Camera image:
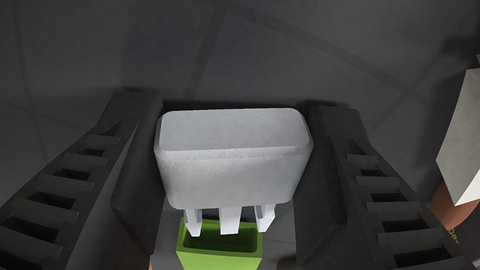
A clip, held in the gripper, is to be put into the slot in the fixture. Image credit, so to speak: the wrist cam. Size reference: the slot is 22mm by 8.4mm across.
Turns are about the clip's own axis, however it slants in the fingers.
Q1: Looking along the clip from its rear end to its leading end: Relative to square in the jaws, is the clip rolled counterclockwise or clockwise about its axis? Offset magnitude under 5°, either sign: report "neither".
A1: Counterclockwise
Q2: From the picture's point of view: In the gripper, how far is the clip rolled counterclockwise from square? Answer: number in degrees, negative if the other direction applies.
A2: +9
